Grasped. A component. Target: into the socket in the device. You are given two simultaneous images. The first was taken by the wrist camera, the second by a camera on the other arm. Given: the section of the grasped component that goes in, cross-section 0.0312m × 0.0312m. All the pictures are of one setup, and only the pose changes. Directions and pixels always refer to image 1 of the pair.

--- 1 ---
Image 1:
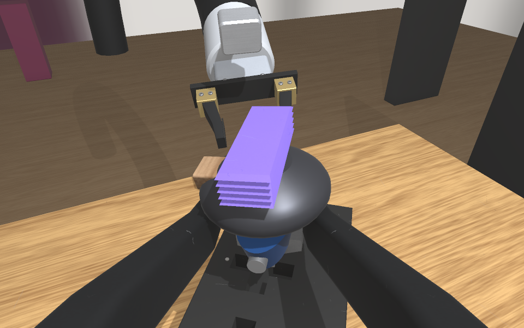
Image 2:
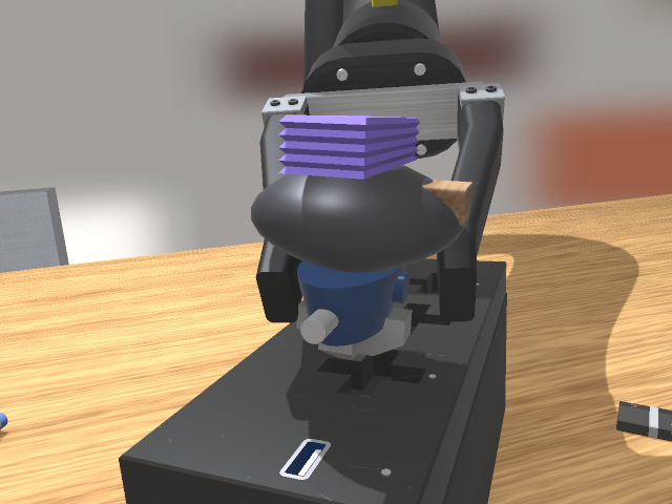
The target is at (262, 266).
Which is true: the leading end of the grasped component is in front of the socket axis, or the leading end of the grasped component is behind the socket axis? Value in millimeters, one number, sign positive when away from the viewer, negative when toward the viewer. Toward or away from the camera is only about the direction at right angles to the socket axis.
+3.9
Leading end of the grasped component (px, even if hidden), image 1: (271, 249)
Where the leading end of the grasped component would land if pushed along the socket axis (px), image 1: (271, 260)

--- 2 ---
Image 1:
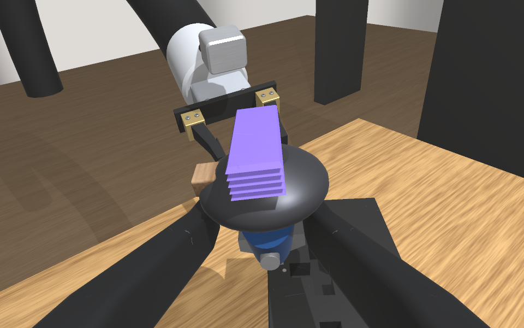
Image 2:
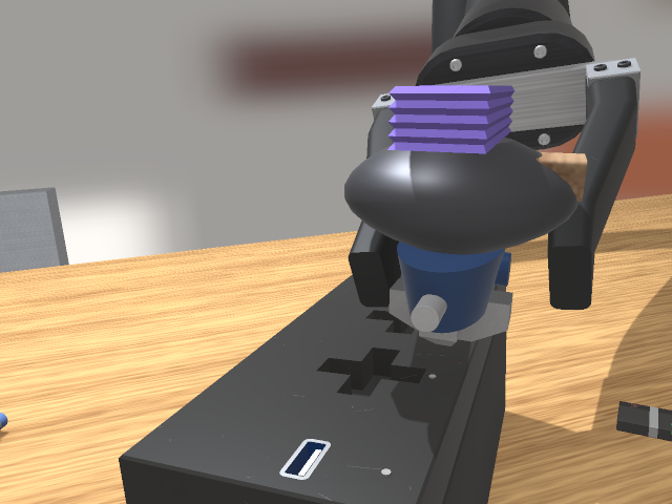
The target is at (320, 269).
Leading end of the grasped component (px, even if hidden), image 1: (273, 250)
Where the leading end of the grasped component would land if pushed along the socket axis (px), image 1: (275, 269)

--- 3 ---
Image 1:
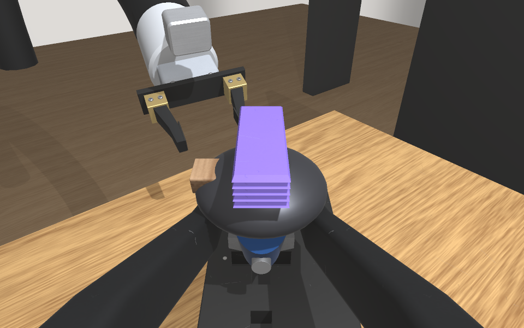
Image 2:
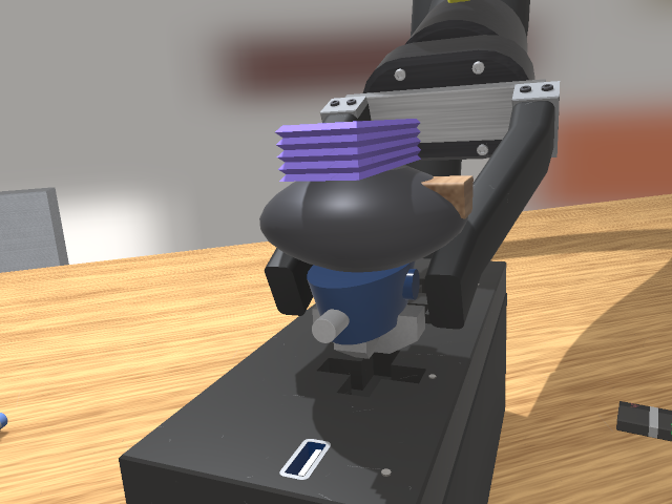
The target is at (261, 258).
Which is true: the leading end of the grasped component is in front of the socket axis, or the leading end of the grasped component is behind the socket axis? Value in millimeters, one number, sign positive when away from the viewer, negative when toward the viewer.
0.0
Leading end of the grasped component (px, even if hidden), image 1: (261, 249)
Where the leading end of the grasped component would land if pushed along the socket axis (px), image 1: (261, 258)

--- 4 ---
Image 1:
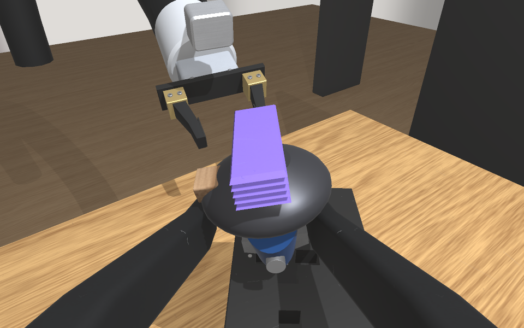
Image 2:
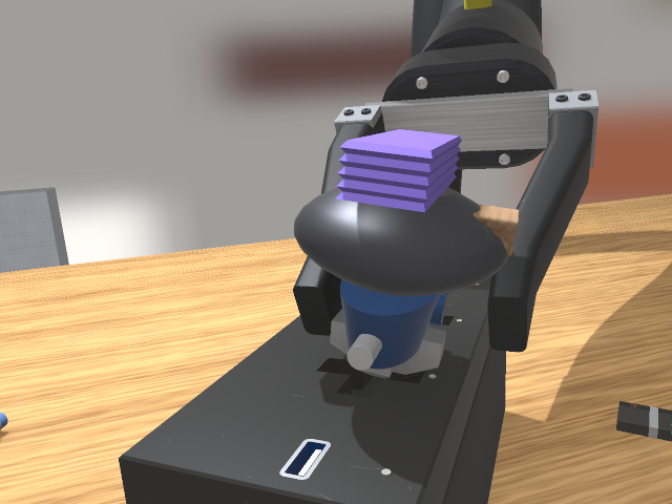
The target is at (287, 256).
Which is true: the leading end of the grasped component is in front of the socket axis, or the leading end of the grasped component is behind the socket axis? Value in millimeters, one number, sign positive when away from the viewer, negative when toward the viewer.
+2.0
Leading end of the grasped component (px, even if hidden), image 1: (277, 249)
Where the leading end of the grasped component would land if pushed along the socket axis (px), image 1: (277, 253)

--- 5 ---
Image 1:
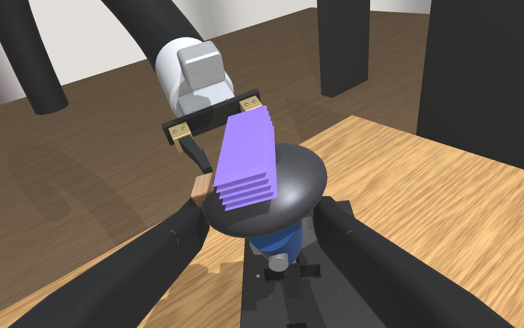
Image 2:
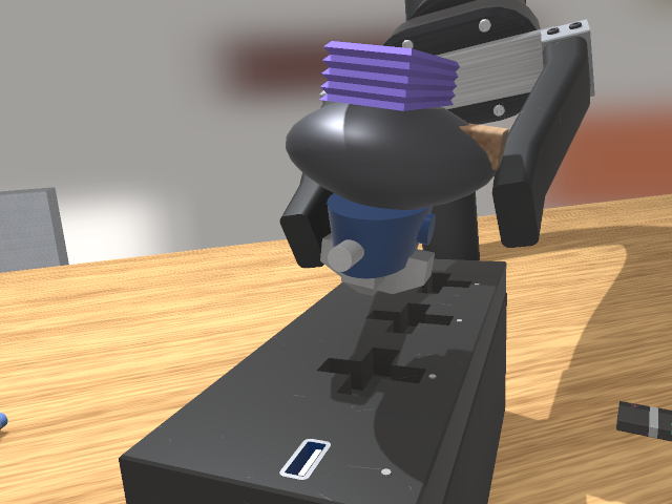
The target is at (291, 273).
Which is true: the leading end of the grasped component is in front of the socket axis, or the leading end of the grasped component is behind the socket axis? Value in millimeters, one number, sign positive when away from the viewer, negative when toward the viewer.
-5.2
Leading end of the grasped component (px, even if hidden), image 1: (288, 249)
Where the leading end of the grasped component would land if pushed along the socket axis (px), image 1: (292, 281)

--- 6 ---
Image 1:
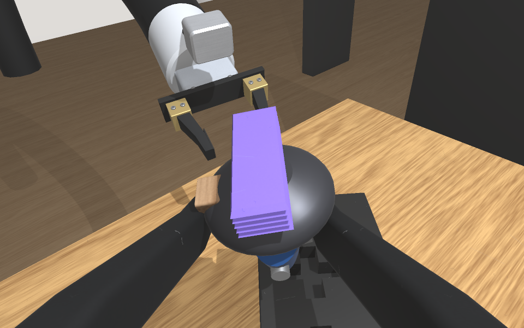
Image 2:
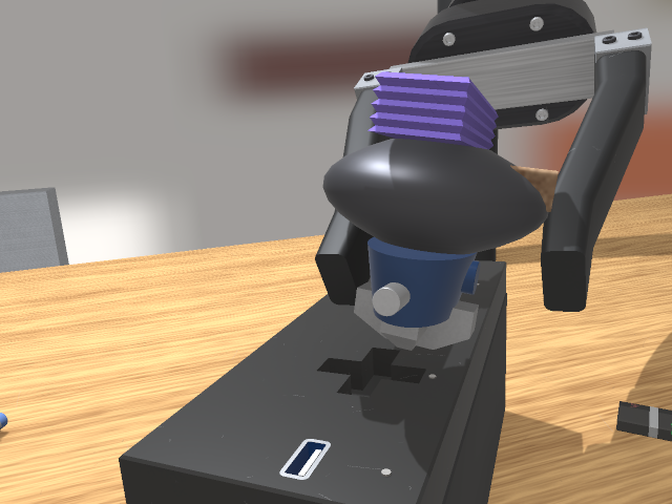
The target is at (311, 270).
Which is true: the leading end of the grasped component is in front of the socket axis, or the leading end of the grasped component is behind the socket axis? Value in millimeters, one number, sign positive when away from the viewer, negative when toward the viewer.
+5.0
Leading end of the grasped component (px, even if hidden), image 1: (281, 245)
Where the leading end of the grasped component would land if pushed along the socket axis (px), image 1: (282, 261)
